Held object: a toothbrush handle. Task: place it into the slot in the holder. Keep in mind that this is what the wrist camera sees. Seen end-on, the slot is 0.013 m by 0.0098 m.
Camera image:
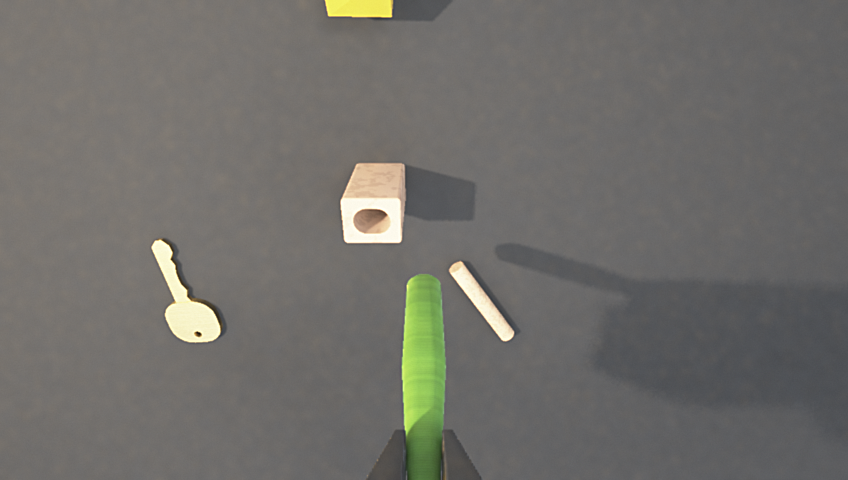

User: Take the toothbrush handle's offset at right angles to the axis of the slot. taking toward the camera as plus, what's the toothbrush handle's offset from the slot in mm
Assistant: -18.1 mm

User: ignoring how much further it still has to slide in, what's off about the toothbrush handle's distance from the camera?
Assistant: it's too far

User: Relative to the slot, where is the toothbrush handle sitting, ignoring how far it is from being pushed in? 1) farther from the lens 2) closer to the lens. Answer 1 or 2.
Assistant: 1

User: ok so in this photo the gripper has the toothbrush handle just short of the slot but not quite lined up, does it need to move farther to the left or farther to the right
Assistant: farther to the left

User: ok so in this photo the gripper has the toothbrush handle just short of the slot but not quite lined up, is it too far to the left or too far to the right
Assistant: too far to the right

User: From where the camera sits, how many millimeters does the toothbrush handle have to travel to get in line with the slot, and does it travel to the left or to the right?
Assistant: 20.2 mm, to the left
